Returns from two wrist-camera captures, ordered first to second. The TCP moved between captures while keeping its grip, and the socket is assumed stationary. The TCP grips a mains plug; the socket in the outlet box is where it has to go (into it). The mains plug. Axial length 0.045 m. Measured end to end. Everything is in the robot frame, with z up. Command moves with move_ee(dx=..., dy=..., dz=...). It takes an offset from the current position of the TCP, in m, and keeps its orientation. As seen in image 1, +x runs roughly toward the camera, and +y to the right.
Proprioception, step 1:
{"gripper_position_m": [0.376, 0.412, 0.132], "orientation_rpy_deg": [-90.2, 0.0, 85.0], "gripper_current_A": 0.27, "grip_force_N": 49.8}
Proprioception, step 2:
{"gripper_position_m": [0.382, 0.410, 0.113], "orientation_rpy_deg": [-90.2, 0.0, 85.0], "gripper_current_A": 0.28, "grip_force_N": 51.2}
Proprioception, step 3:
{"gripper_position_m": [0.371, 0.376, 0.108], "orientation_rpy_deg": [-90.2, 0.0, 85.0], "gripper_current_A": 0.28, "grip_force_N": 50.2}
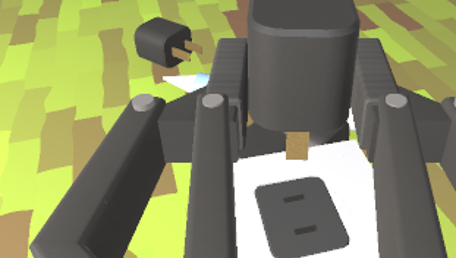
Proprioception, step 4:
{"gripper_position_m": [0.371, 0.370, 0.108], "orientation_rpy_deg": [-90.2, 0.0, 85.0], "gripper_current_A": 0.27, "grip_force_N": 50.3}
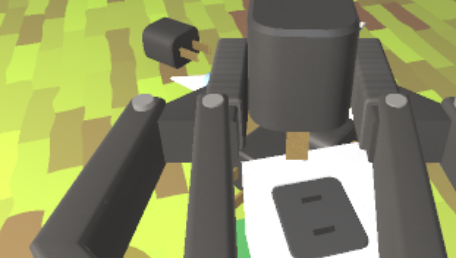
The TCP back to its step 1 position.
move_ee(dx=0.005, dy=0.042, dz=0.024)

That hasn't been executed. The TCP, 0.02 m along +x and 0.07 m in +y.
move_ee(dx=0.020, dy=0.070, dz=0.000)
